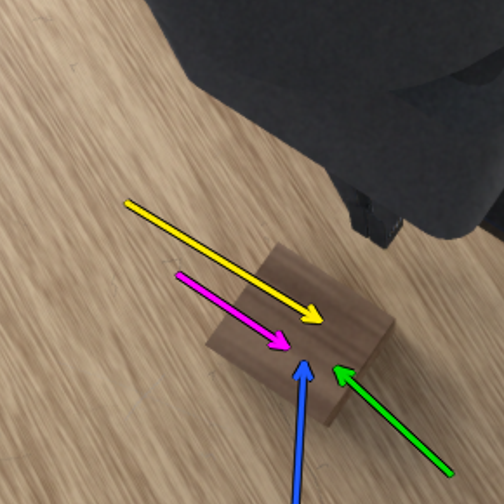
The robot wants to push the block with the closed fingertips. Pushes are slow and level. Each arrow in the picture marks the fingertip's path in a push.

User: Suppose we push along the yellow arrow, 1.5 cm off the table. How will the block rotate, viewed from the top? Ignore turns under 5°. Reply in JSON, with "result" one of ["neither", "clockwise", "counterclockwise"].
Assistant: {"result": "clockwise"}

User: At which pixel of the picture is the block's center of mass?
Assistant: (304, 337)

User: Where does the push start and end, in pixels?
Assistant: From (127, 203) to (319, 320)
